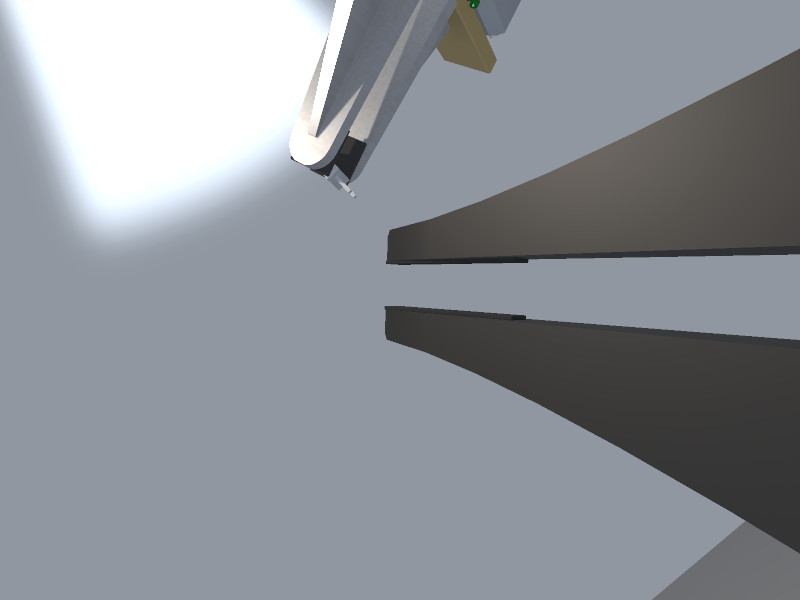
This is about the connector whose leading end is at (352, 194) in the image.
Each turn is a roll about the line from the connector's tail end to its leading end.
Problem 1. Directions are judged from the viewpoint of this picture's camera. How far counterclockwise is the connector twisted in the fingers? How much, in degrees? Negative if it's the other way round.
-9
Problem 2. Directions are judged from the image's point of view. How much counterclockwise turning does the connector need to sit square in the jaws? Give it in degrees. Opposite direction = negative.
+9
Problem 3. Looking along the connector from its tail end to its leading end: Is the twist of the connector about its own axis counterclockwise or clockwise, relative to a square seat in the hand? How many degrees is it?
counterclockwise, 9°
